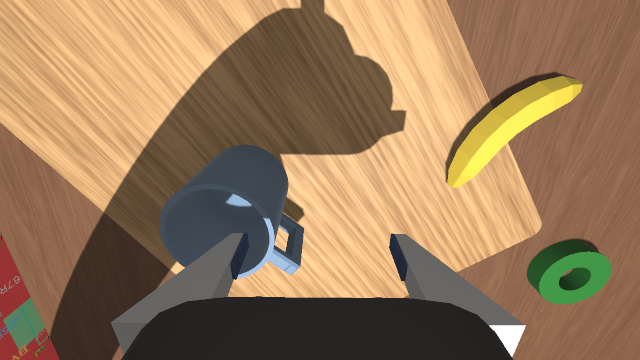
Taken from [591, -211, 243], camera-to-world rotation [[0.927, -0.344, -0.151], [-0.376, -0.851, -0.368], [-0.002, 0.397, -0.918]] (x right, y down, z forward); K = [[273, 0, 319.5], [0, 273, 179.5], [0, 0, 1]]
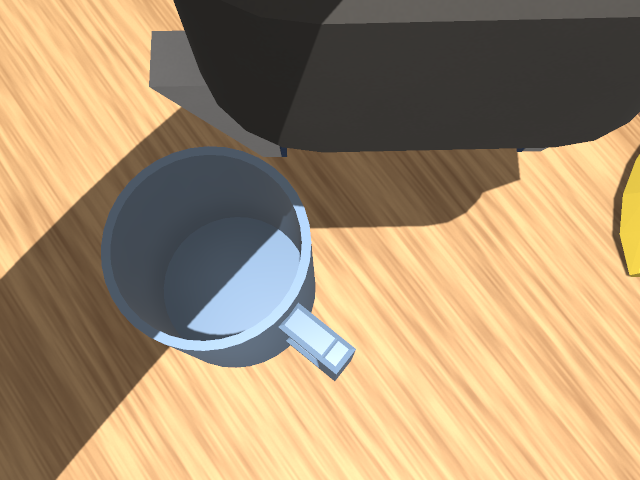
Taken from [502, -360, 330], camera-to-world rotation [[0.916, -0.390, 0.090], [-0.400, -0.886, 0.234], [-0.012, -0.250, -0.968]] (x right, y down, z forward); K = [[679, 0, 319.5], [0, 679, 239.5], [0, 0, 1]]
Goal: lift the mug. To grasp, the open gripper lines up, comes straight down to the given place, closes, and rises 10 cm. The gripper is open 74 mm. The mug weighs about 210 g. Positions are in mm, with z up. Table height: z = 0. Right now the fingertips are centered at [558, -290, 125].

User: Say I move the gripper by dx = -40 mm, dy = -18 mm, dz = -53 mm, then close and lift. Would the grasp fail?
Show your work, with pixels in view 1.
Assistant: Open fingertips: [229, 232] and [328, 232]
Their height above the table: 72 mm
Way in: clear.
The fingers overlap it by 16 mm from their tips.
Width at the pads: 4 mm
Once gripped, the pads press on it head-on.
Weight: about 210 g
Center of mass: [243, 205], 32 mm horizontally from the middle of where it's gripped
The pads can hold that.
Answer: No.

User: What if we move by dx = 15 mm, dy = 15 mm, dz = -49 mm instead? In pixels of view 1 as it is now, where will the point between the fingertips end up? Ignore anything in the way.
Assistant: [331, 171]

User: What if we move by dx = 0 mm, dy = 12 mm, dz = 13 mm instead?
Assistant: [309, 236]

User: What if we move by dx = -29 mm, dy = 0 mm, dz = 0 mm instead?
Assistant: [269, 256]

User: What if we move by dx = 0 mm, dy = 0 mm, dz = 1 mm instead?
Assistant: [319, 241]

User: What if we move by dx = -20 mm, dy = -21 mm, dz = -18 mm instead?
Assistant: [302, 258]

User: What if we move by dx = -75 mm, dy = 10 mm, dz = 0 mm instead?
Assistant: [186, 268]

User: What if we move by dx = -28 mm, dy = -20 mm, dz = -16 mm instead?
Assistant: [290, 263]

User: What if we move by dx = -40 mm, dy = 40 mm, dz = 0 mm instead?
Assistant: [212, 202]
